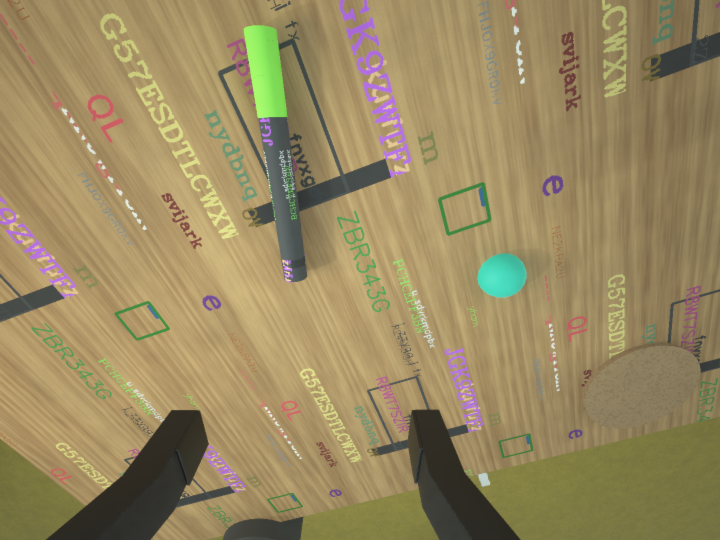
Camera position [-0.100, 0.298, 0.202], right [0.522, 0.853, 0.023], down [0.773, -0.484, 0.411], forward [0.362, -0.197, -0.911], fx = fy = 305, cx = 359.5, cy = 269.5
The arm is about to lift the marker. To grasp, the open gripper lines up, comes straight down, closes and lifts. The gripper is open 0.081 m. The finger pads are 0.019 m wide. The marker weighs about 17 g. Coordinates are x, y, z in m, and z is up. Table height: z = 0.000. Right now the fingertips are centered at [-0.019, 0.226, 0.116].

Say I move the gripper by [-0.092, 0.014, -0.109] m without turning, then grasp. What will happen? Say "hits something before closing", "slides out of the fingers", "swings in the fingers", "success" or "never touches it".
success

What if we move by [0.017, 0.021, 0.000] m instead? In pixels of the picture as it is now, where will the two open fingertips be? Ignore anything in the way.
[274, 432] and [474, 431]

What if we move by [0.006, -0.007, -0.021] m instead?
[221, 400] and [394, 400]

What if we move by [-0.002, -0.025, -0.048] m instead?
[207, 365] and [354, 365]
